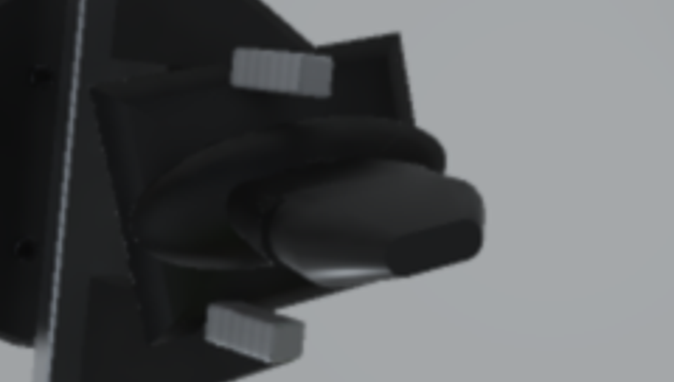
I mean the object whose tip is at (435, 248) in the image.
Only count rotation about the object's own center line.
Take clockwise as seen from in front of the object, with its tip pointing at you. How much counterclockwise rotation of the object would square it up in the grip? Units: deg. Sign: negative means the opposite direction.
-17

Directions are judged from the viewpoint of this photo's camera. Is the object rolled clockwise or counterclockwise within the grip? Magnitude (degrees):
Counterclockwise, 17°

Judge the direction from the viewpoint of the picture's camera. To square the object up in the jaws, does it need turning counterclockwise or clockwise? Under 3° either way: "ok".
Clockwise

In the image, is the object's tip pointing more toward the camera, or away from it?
Toward

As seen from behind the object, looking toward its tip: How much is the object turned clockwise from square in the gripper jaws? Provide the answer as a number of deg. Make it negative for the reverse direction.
17
